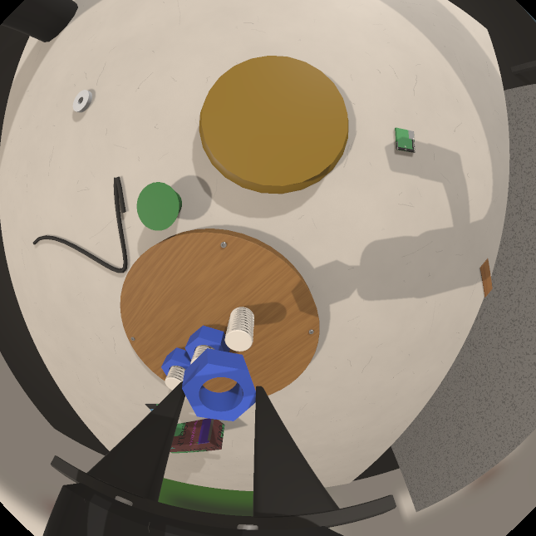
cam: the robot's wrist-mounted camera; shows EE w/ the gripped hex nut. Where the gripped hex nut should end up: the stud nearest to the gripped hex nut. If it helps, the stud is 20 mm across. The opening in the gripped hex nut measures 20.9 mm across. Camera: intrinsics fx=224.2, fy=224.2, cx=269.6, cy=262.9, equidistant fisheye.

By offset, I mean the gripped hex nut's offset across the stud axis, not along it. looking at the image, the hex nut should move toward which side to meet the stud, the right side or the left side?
the right side
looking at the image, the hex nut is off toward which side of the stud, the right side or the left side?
the left side
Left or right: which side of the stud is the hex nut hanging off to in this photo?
left
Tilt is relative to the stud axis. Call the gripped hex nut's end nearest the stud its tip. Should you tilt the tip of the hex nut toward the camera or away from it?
toward
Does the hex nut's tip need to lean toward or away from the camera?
It needs to lean toward the camera.
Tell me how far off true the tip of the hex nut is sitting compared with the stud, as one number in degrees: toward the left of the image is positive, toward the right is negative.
10°
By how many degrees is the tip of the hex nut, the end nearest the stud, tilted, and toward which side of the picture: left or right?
10° to the left
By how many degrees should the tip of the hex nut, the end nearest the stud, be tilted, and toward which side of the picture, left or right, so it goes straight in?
10° to the right
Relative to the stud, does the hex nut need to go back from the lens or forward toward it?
Back from the lens, 5 mm.
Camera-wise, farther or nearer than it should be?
Nearer
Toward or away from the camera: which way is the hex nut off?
Toward the camera
